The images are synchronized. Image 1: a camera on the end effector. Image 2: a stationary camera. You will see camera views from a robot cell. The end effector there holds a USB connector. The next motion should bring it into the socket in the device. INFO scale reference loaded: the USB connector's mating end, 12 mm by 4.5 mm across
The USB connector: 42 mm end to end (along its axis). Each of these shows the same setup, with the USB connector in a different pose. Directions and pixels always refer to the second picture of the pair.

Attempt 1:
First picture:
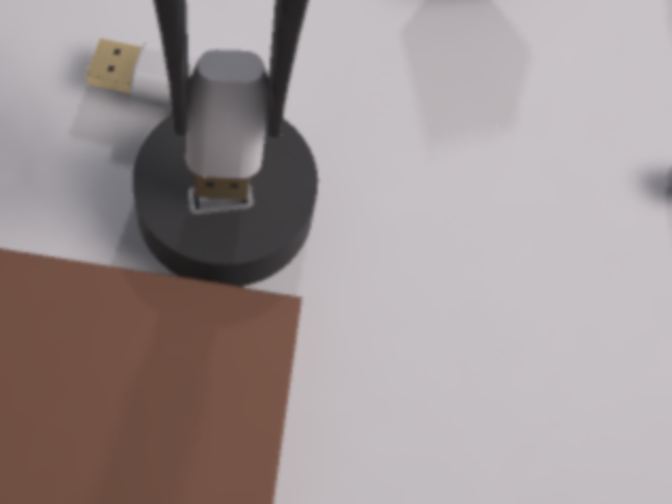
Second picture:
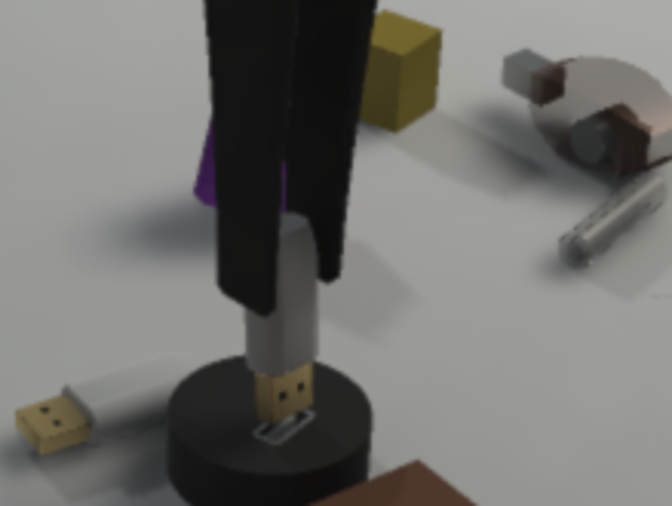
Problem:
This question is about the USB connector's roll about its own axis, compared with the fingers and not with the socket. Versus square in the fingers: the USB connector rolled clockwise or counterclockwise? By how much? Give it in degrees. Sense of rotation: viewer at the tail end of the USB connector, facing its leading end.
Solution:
0°

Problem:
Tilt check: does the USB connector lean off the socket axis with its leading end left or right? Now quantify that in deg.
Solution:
4° right

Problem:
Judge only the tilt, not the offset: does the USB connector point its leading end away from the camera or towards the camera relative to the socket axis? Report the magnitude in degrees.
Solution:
7° towards

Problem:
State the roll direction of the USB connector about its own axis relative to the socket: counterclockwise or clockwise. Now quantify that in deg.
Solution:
9° clockwise

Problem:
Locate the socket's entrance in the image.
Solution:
(283, 424)

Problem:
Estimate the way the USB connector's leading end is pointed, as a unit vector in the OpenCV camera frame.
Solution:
[0.07, 0.87, 0.50]

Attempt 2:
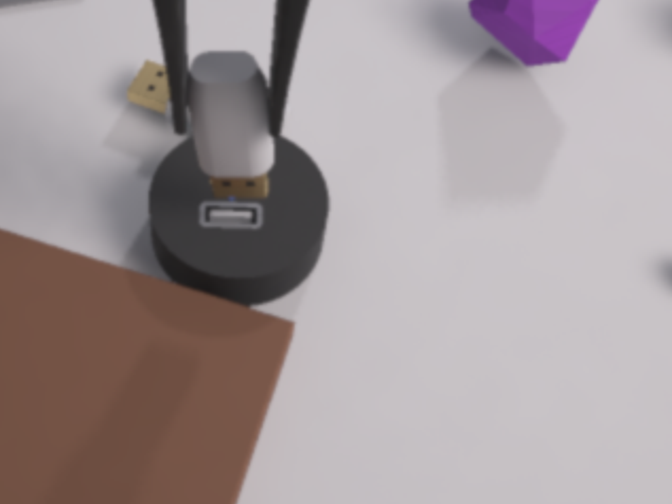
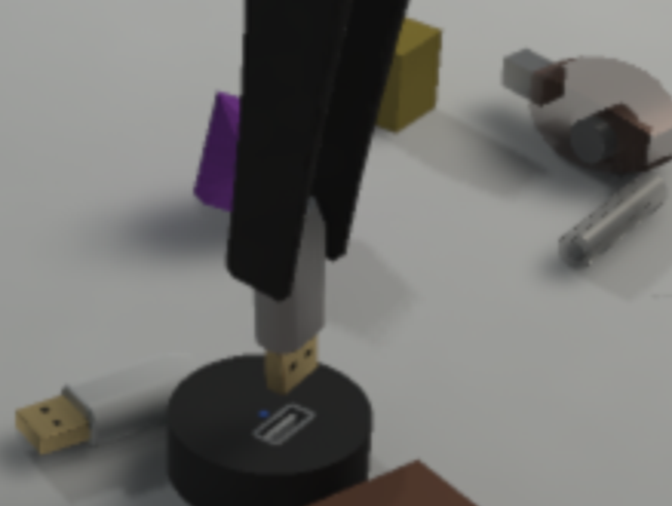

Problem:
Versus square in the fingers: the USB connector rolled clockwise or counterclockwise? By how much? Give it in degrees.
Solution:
2° clockwise

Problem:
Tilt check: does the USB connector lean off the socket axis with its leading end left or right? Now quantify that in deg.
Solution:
4° right

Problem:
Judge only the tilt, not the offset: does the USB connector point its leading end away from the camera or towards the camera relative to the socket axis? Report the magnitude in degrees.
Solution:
5° away

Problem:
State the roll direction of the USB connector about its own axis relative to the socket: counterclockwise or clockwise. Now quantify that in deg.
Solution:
1° clockwise

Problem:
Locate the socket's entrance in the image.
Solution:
(283, 424)

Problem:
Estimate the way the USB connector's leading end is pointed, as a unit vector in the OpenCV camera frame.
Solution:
[0.08, 0.74, 0.66]

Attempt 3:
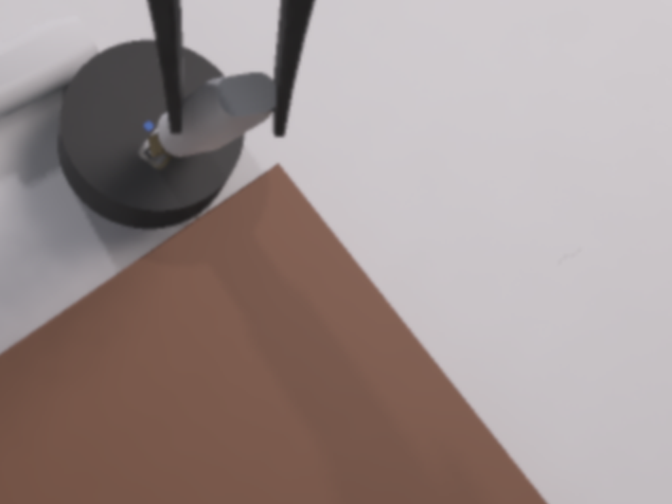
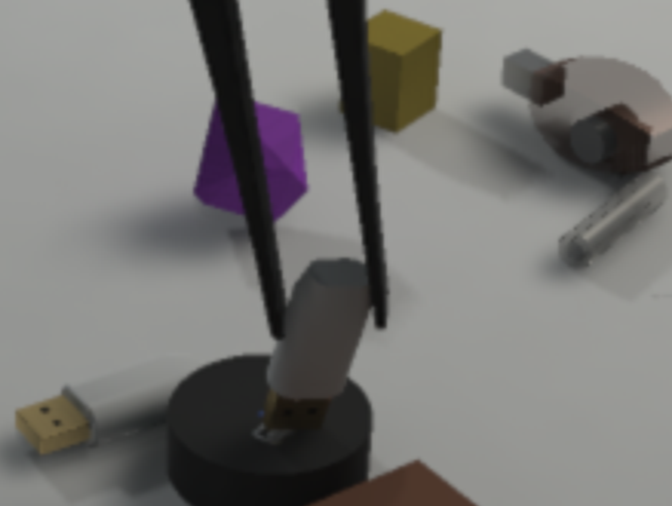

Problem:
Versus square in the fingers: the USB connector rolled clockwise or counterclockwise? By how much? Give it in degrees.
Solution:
17° counterclockwise

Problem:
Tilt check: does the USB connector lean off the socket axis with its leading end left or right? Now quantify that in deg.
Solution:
11° left

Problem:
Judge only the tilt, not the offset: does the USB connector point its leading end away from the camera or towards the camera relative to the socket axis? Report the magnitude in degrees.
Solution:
8° away

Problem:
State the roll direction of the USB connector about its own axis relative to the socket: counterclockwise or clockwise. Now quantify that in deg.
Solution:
37° clockwise

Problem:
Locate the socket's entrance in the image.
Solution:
(283, 424)

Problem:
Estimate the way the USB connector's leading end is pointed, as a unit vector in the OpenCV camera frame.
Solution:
[-0.17, 0.68, 0.71]

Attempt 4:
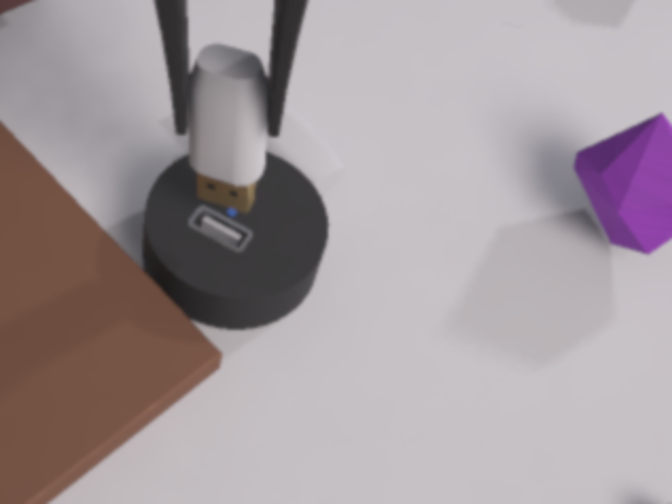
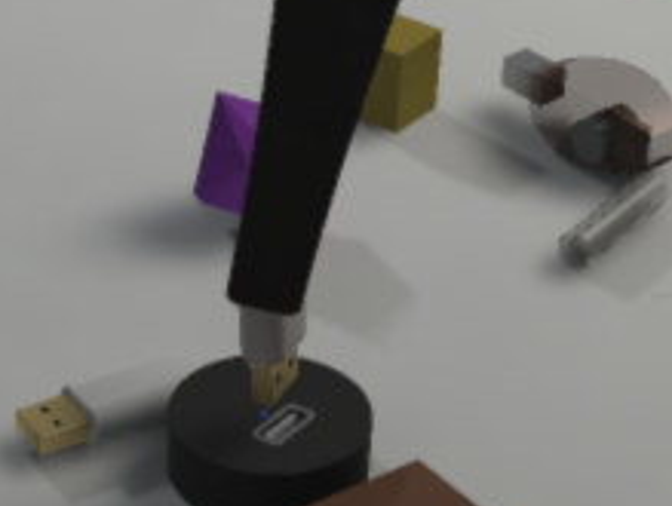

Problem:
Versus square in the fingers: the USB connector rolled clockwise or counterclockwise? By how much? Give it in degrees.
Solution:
21° clockwise

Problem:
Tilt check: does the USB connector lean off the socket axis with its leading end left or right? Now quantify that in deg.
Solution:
3° right

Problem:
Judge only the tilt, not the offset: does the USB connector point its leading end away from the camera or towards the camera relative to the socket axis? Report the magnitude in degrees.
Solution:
5° away

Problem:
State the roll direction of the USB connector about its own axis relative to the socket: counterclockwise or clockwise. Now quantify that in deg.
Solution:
8° counterclockwise

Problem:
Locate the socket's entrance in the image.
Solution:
(283, 424)

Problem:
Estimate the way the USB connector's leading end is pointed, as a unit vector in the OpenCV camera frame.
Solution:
[0.07, 0.75, 0.66]

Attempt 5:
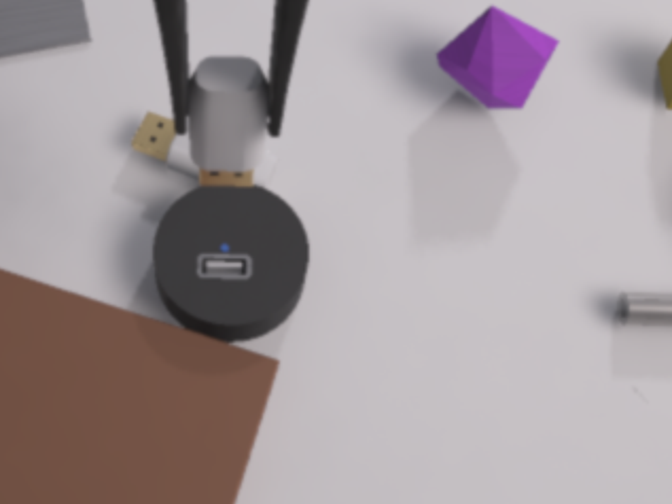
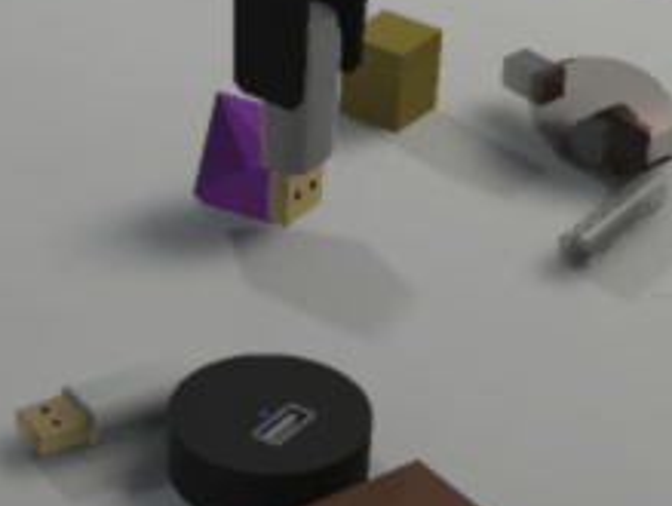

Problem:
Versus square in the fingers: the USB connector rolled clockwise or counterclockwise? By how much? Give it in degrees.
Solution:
0°

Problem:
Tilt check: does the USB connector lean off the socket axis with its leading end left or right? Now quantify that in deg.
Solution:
0°

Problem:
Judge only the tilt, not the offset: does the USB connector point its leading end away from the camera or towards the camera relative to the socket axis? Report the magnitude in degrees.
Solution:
0°

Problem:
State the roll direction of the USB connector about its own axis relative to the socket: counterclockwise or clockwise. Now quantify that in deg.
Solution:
0°

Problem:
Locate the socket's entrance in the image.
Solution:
(283, 424)

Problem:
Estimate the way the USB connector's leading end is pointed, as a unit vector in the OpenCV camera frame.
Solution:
[0.01, 0.80, 0.60]

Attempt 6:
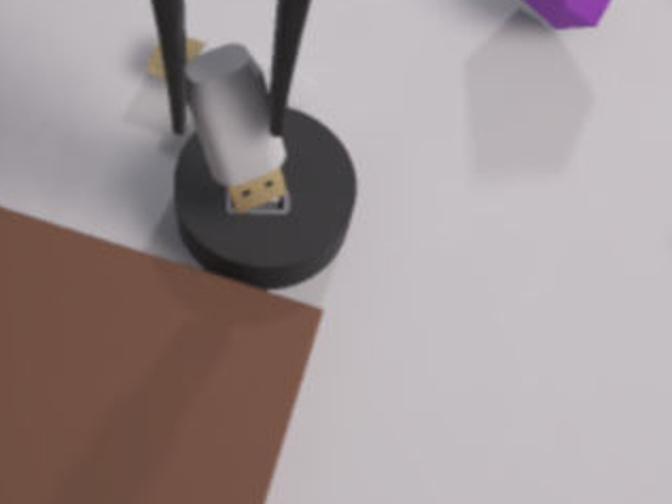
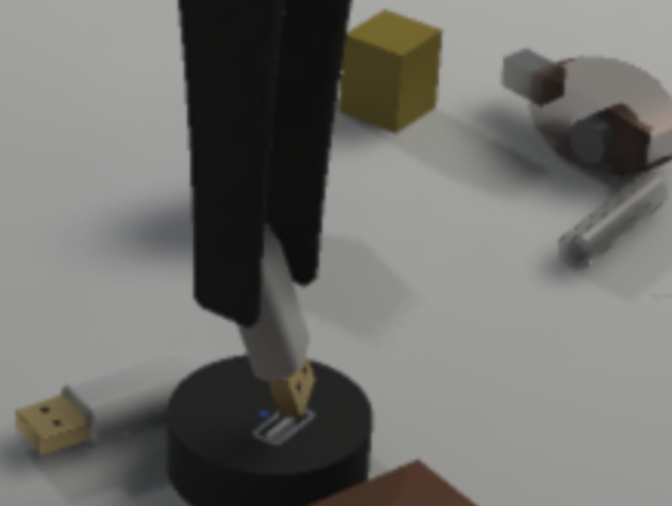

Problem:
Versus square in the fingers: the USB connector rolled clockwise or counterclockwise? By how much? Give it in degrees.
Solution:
20° counterclockwise

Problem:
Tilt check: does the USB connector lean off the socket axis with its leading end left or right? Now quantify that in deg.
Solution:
17° right

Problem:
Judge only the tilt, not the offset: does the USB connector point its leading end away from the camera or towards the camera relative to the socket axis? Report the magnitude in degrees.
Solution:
5° away

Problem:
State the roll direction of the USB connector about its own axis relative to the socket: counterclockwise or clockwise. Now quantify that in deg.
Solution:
21° counterclockwise

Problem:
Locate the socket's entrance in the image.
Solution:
(283, 424)

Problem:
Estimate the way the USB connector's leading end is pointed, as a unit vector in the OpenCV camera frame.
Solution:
[0.31, 0.73, 0.61]
